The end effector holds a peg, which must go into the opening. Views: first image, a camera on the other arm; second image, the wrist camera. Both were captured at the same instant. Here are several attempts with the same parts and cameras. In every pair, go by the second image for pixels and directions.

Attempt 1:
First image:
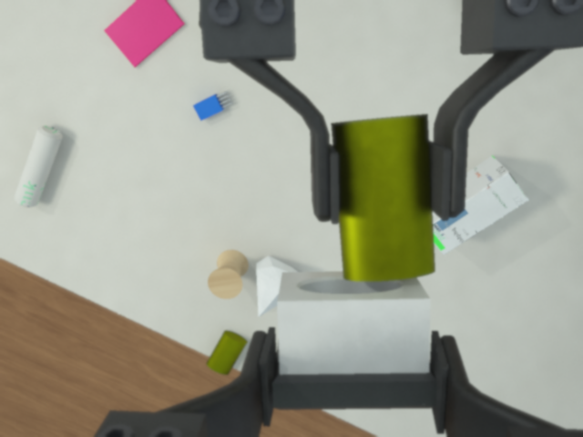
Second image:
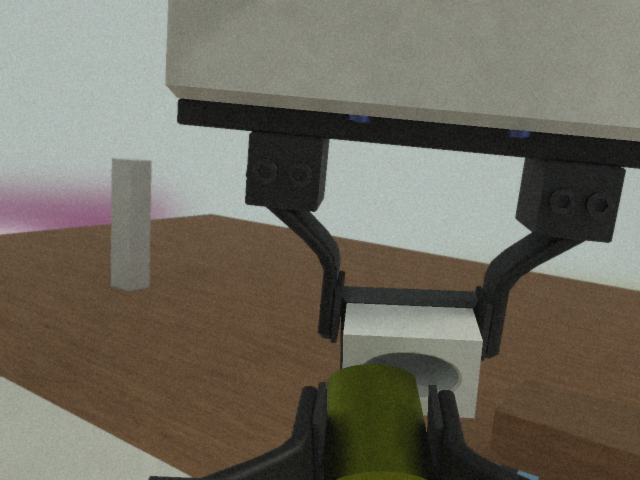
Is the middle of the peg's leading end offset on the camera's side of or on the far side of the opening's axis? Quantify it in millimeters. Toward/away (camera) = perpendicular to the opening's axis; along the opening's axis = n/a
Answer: 0.2 mm to the far side
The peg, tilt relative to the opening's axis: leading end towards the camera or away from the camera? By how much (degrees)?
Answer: 0.7° towards
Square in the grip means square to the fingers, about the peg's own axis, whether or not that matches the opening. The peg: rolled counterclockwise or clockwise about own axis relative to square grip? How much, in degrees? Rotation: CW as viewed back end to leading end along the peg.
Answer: 0.0°
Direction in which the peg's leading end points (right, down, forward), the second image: [0.03, -0.35, 0.94]
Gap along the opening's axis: 1.9 mm

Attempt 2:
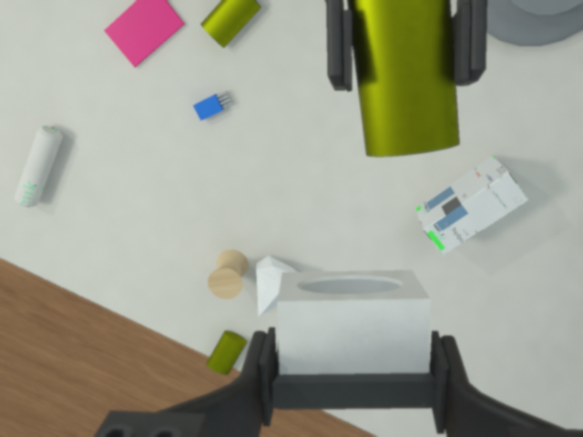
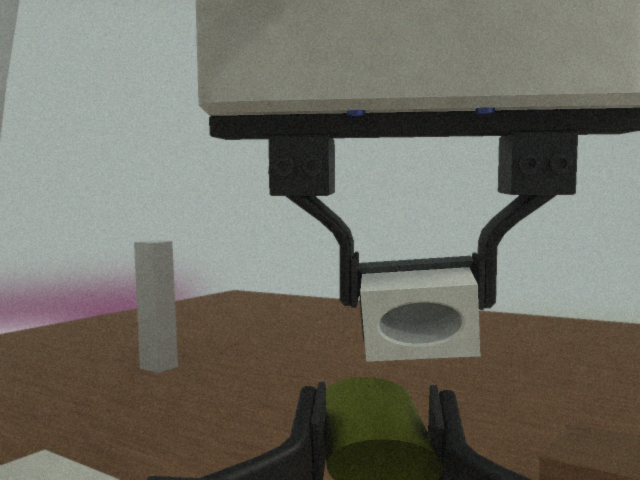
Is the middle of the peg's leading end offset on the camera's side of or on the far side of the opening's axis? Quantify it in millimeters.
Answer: 5.9 mm to the far side
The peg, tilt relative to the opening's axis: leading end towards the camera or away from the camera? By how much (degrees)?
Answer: 8.5° away
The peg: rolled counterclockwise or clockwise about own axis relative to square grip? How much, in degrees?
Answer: 2.8° clockwise
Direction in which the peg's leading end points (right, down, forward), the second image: [-0.02, -0.09, 1.00]
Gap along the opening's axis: 28.8 mm

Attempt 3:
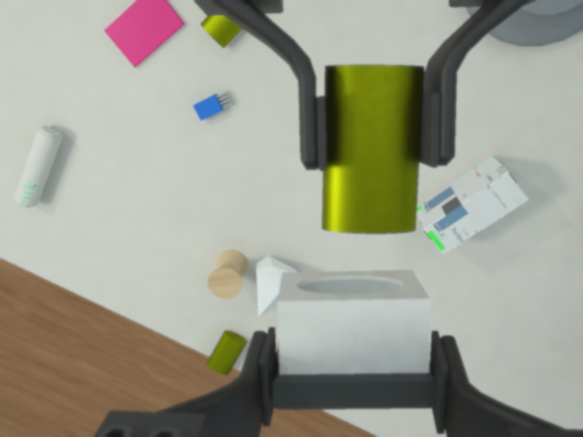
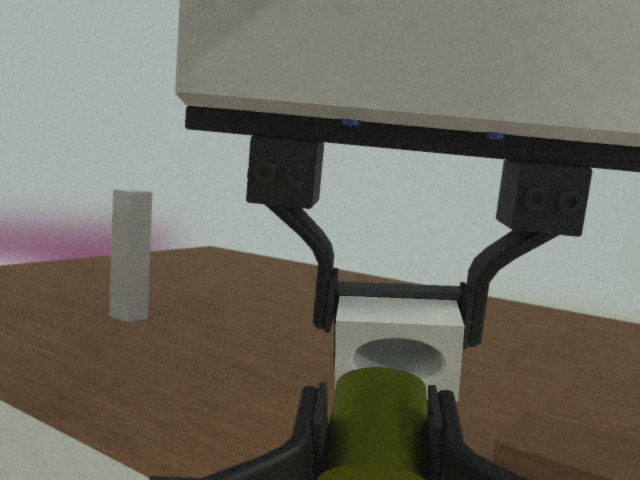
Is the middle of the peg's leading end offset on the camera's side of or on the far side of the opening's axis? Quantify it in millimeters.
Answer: 0.3 mm to the camera's side
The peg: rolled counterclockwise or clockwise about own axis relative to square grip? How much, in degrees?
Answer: 0.0°
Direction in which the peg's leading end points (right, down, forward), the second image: [0.13, -0.29, 0.95]
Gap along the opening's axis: 12.4 mm

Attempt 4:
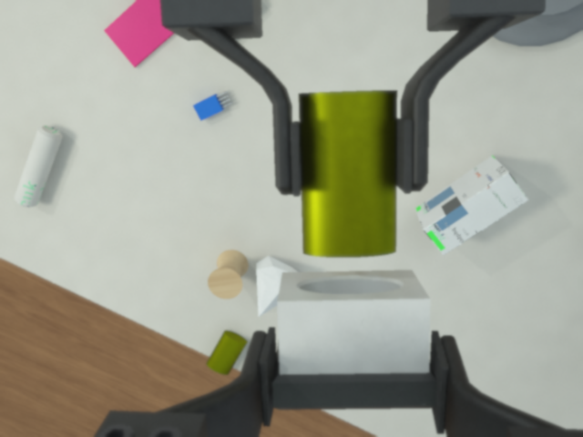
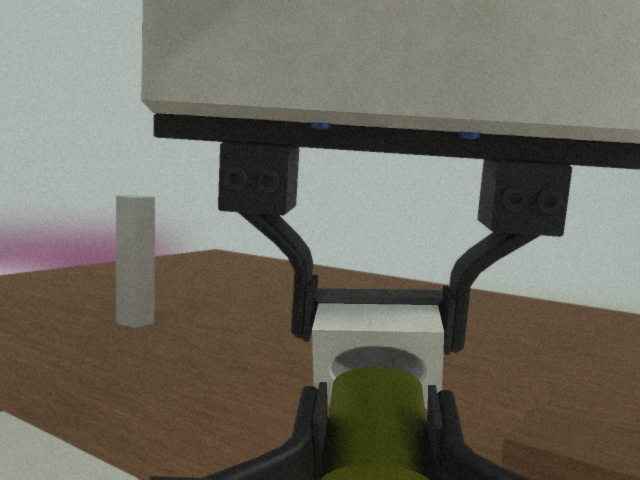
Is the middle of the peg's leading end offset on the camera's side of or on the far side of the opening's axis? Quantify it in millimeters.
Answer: 0.0 mm
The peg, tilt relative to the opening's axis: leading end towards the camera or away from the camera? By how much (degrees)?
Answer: 0.0°
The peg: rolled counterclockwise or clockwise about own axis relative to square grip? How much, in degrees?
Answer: 0.0°
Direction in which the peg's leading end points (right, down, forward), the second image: [0.09, -0.29, 0.95]
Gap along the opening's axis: 7.4 mm

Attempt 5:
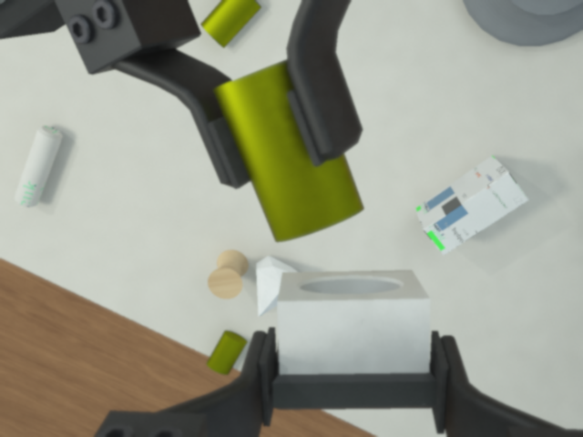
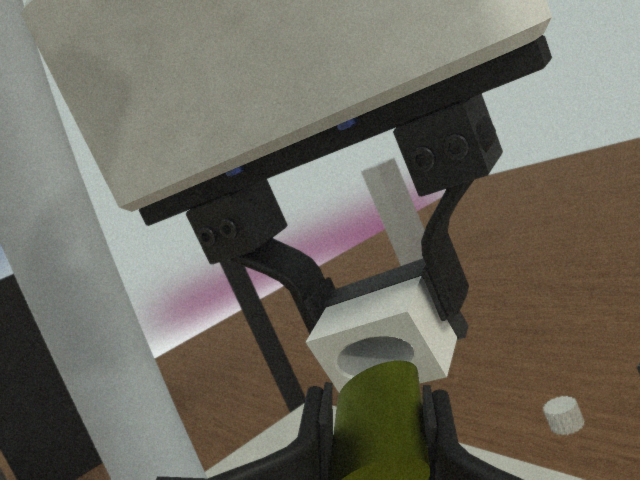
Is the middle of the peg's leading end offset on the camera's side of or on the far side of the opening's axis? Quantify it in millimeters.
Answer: 5.8 mm to the camera's side
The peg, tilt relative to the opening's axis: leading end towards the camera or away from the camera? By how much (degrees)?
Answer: 16.4° away
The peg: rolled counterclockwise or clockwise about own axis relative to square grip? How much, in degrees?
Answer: 30.5° counterclockwise
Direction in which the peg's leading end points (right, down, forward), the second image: [0.09, -0.29, 0.95]
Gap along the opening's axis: 13.9 mm
